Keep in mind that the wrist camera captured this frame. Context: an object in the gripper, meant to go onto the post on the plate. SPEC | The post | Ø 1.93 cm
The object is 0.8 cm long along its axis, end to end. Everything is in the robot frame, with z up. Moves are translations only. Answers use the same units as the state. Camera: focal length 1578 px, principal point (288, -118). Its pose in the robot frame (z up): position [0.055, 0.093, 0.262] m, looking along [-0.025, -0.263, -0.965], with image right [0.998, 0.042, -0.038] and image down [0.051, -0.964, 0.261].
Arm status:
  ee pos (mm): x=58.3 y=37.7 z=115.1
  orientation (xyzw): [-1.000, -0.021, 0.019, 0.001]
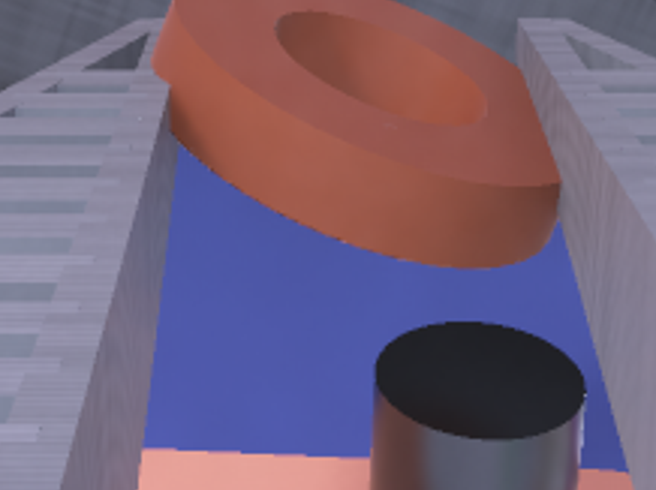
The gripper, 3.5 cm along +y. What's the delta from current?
x=0.0 y=35.0 z=0.0
